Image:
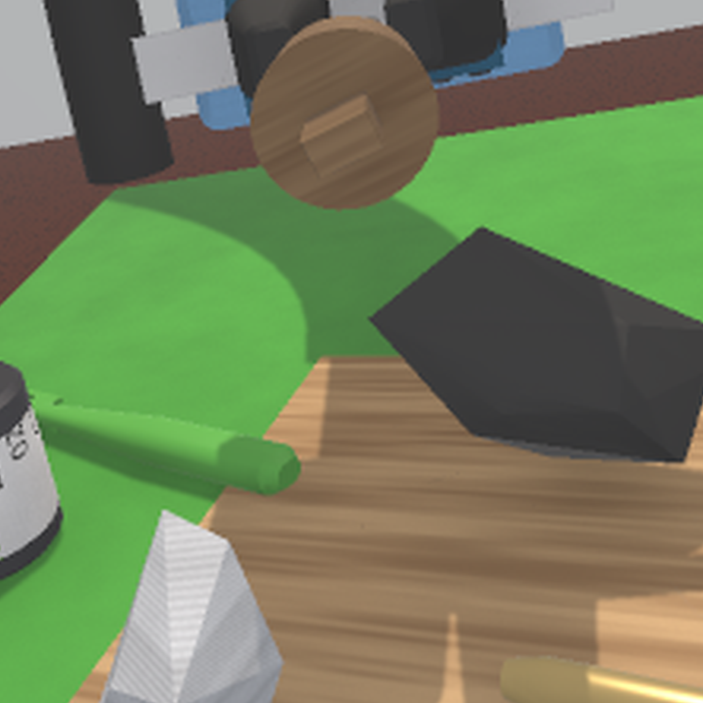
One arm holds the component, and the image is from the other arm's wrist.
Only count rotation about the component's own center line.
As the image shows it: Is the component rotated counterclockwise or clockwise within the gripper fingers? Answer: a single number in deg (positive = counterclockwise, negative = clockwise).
15
